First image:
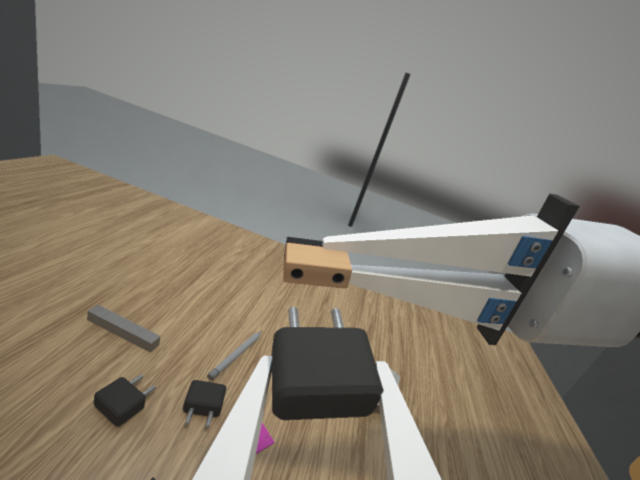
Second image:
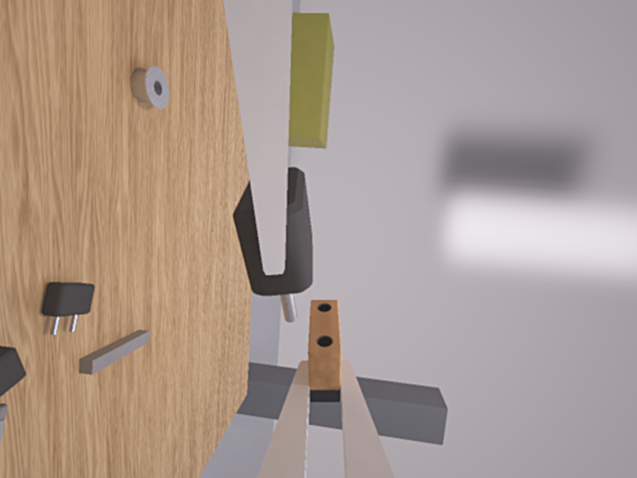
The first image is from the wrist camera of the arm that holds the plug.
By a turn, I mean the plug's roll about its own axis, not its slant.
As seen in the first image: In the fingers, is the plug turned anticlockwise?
No
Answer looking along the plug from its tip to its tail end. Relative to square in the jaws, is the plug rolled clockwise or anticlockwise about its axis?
Anticlockwise
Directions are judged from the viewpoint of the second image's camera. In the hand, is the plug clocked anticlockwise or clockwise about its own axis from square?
Clockwise
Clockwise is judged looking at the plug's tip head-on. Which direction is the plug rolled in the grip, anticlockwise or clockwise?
Anticlockwise
